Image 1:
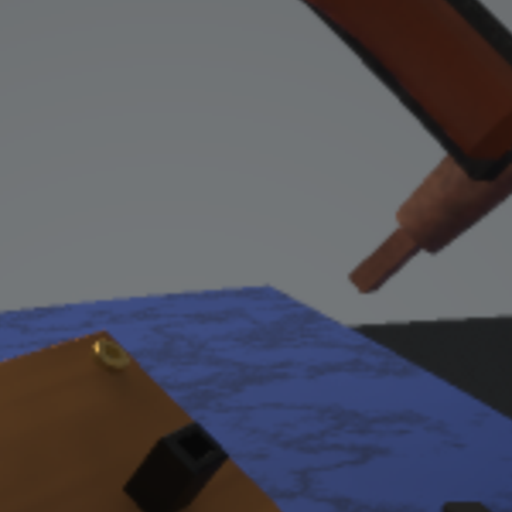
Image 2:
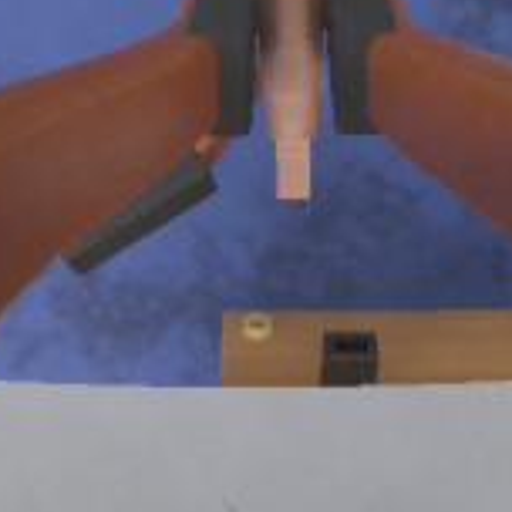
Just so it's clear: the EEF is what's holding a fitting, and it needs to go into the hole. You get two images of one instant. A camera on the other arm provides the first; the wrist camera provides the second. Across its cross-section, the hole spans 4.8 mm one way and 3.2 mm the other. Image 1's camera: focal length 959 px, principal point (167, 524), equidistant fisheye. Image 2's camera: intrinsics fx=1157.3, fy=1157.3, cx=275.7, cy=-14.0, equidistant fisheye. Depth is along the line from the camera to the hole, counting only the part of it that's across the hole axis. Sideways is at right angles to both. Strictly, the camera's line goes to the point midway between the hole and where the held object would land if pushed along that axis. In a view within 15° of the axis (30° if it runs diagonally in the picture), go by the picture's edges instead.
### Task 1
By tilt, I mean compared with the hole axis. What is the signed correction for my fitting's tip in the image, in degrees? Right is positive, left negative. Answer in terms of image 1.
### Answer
7°
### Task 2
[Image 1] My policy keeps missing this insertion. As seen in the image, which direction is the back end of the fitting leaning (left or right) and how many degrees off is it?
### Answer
Right, 7 degrees
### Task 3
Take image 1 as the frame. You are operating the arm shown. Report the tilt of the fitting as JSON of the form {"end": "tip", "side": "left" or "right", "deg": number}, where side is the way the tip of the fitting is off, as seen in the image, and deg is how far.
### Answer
{"end": "tip", "side": "left", "deg": 7}
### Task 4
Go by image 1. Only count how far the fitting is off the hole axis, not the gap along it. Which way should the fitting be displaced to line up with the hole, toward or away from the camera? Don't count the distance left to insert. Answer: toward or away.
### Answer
toward
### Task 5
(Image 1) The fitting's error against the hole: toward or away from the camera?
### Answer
Away
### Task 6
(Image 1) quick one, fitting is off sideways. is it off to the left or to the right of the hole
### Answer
to the right
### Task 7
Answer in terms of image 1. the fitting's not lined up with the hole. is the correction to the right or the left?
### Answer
to the left
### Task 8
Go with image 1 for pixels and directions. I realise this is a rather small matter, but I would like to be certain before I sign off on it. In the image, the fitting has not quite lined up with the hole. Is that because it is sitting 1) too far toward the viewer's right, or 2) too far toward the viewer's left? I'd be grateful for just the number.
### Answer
1
